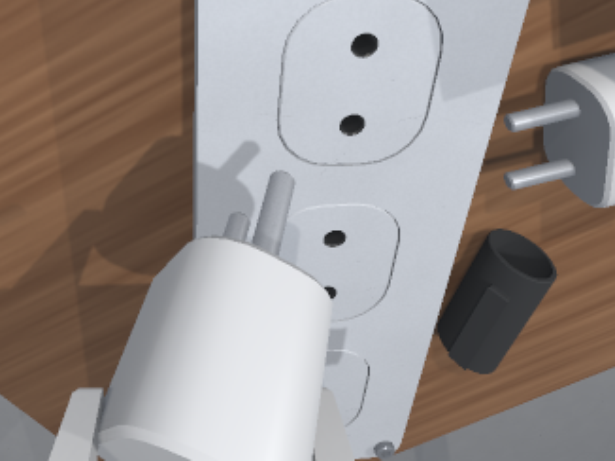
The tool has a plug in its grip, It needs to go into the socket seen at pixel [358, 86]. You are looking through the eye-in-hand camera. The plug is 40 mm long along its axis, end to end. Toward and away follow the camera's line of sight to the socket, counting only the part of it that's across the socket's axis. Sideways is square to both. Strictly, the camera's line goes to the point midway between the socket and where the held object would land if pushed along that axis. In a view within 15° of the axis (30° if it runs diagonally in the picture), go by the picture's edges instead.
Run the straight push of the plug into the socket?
No. Tilt the plug's rear end 27° right and 6° closer to the camera, pivoting on its leading end. Twist it 23° counterclockwise, as seen from its rear end. Shift the plug 26 mm right and 4 mm closer to the camera. Then push it straight in.
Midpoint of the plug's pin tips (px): (260, 198)
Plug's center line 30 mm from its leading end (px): (207, 387)
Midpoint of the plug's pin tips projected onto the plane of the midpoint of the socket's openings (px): (249, 145)
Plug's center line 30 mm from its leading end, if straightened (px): (296, 371)
